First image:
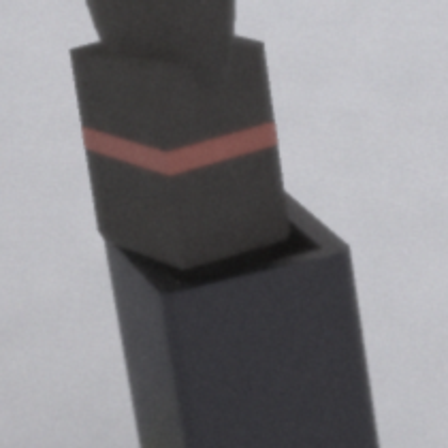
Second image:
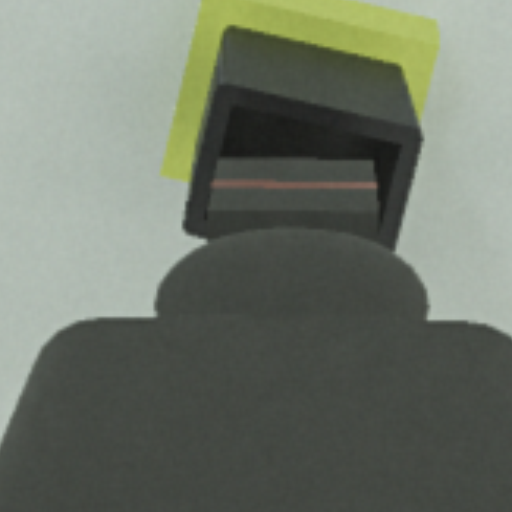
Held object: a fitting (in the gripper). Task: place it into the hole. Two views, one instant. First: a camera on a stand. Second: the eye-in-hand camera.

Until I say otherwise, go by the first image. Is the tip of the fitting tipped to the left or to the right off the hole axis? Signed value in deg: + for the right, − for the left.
-1
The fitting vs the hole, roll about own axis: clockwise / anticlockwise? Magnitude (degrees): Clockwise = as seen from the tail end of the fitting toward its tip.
14 degrees anticlockwise
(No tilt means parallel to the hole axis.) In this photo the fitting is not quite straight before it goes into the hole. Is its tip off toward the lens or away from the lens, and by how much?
Toward the lens, 2°
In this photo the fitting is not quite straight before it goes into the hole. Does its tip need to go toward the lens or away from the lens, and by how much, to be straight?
Away from the lens, 2°
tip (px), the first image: [193, 239]
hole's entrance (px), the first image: [222, 239]
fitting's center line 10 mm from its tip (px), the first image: [169, 78]
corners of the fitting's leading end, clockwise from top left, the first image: [103, 239], [202, 211], [286, 239], [184, 269]
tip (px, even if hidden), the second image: [295, 206]
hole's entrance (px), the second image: [302, 182]
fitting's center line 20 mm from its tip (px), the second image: [291, 313]
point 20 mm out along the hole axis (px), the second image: [308, 293]
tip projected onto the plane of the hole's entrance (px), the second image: [295, 204]
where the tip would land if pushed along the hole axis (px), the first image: [194, 245]
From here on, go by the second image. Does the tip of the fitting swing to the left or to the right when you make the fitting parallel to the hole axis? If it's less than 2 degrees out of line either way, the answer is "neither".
neither
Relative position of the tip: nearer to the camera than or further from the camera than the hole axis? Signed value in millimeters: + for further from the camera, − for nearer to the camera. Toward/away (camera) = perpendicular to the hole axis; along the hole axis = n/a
2
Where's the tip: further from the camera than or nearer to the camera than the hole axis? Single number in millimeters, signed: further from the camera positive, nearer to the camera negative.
2
